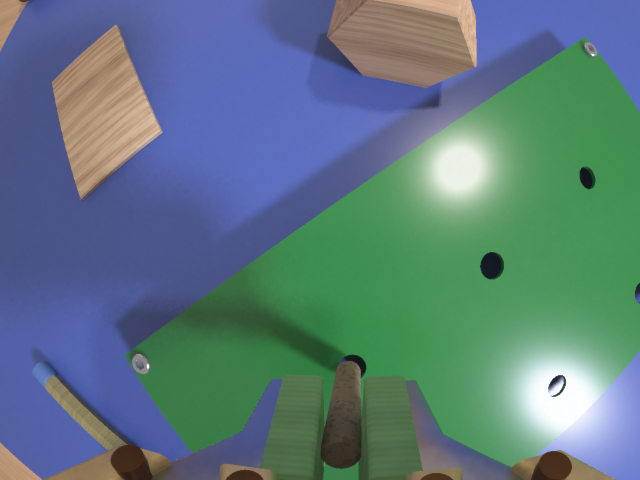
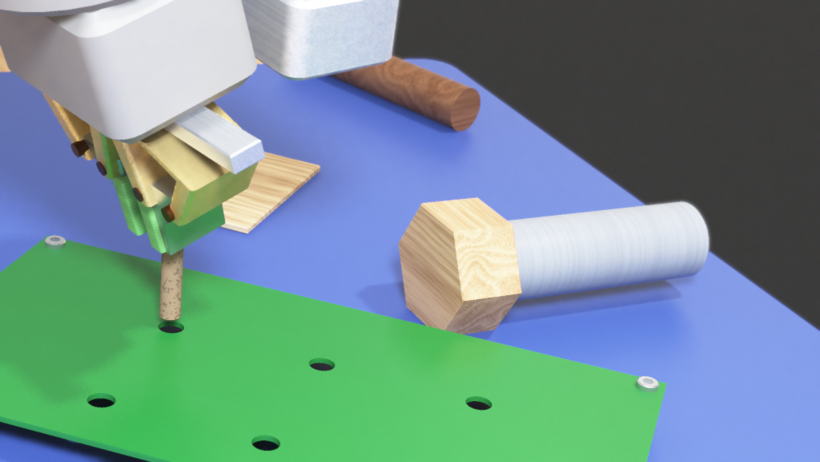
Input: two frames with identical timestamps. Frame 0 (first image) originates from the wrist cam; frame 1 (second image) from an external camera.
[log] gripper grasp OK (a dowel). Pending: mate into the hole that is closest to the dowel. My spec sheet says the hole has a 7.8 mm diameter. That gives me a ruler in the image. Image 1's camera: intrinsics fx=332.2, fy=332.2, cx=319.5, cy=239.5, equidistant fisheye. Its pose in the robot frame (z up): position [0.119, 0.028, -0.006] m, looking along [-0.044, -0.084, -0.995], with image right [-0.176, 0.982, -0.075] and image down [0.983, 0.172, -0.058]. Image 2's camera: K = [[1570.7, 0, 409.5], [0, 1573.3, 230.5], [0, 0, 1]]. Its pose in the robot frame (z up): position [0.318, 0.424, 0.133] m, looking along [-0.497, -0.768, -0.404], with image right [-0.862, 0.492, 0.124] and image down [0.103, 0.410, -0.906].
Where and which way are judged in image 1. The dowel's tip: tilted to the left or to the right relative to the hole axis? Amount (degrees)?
2° right
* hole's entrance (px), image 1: [352, 368]
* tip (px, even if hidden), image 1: [348, 371]
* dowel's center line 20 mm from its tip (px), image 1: [345, 402]
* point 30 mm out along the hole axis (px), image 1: [354, 417]
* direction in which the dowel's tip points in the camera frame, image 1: [0.11, 0.05, 0.99]
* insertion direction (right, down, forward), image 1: [0.08, 0.06, 1.00]
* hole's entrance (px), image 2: [171, 327]
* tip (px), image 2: [169, 317]
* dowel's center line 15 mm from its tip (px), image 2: [171, 272]
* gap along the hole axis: 3 mm
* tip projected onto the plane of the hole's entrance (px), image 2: [169, 325]
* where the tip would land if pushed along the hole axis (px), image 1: [348, 368]
